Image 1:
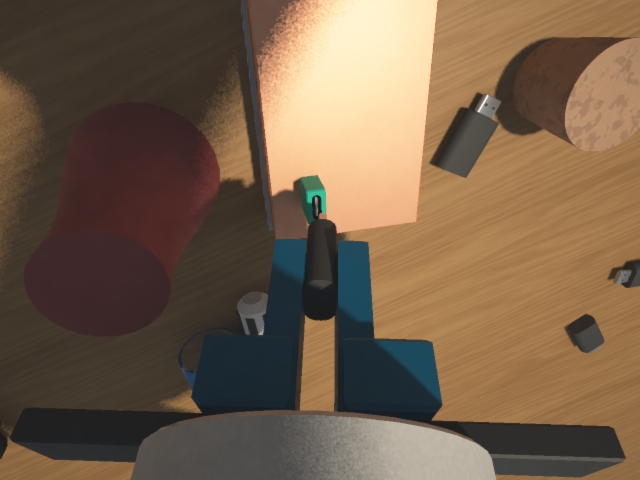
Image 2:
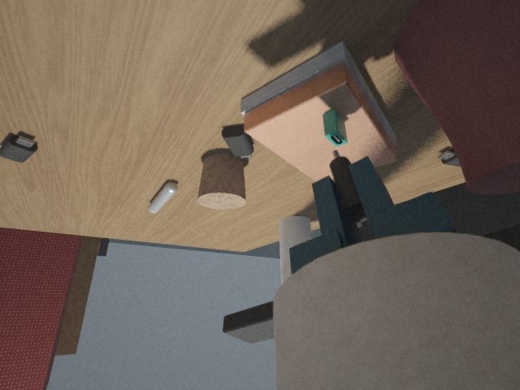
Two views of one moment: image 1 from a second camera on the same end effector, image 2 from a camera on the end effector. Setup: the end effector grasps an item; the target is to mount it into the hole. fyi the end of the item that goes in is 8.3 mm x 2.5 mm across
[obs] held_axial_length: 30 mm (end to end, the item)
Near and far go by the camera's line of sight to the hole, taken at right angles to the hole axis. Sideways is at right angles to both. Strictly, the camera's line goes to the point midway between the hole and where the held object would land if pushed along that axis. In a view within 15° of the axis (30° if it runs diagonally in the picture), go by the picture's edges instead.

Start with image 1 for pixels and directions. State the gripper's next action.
Tilt the item's rear end 16° right and 4° closer to the camera, pivoting on its tip. Roll it 2° counterclockwise, as seen from its rear end. Shift the item 1 mm closer to the camera. Then guide it straight in.
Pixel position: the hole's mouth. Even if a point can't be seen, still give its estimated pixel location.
(316, 207)
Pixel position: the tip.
(322, 223)
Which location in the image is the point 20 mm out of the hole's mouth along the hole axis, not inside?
(331, 239)
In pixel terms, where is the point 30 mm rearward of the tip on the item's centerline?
(320, 299)
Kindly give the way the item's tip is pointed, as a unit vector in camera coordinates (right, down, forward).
[0.03, -0.65, 0.76]
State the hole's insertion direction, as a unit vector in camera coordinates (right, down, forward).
[-0.20, -0.51, 0.84]
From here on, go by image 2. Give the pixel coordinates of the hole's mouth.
(336, 139)
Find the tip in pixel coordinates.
(337, 155)
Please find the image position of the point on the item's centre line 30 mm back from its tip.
(359, 211)
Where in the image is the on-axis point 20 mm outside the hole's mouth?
(341, 179)
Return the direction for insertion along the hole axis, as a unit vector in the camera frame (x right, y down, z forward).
[-0.01, -0.93, 0.37]
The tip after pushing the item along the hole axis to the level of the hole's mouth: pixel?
(335, 138)
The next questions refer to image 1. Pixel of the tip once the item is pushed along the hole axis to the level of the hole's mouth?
(317, 210)
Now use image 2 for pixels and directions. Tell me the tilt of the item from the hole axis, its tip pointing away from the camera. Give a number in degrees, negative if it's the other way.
13
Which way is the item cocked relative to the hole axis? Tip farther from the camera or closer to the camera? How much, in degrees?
Farther, 13°
